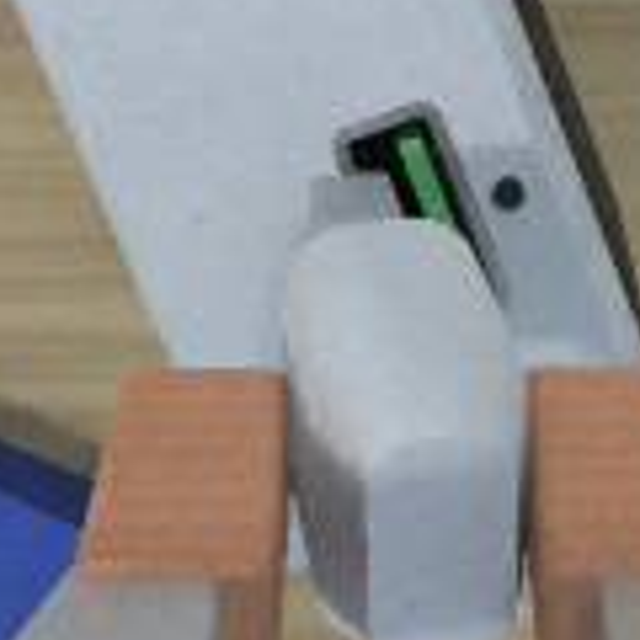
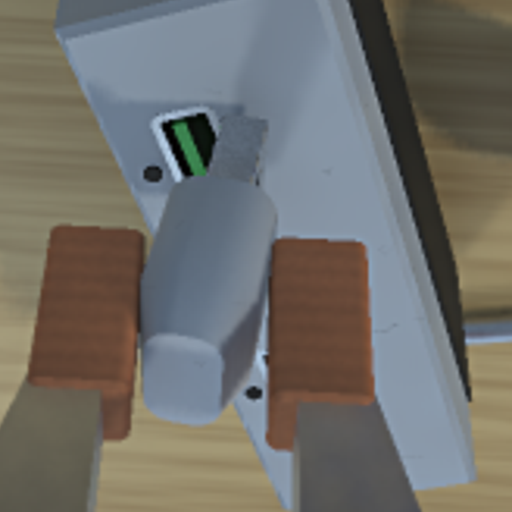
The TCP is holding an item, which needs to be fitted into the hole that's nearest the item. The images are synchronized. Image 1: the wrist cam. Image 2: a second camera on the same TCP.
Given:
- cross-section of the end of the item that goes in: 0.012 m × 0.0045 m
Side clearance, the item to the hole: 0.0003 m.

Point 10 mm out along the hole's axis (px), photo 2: (197,230)

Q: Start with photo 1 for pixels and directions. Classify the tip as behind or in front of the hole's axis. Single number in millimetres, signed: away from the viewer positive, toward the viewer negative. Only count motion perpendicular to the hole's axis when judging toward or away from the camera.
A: +2.1

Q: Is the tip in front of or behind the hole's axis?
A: Behind
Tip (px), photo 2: (243,162)
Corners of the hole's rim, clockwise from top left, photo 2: (158,122), (206,111), (242,200), (197,209)
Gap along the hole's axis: 1.9 mm
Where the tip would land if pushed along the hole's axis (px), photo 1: (350,256)
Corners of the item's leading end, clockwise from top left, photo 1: (309,175), (387,170), (389,361), (313,368)
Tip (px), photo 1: (349,270)

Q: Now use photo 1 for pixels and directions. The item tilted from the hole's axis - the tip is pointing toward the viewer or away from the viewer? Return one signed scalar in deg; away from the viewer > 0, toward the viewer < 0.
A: -1

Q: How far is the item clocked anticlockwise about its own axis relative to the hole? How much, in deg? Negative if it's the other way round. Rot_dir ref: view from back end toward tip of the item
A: -20
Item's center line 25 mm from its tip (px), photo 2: (193,341)
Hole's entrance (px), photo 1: (422,222)
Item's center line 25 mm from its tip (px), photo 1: (424,497)

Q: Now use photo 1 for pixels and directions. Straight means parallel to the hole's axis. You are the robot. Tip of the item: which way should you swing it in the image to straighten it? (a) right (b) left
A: a

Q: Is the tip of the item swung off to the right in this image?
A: No.
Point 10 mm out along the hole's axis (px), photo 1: (425,296)

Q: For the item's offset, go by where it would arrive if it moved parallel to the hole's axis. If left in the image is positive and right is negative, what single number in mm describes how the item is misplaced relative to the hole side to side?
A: +4.2 mm

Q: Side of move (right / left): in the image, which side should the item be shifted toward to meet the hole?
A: Right
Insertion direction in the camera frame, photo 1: [0.01, -0.23, 0.97]
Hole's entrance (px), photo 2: (201,162)
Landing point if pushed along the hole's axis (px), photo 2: (244,149)

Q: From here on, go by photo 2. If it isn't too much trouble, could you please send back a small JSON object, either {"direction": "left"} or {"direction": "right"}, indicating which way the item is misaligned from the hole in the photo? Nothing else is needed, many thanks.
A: {"direction": "right"}

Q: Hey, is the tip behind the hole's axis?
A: No

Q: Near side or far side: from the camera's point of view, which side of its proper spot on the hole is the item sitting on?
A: Near side
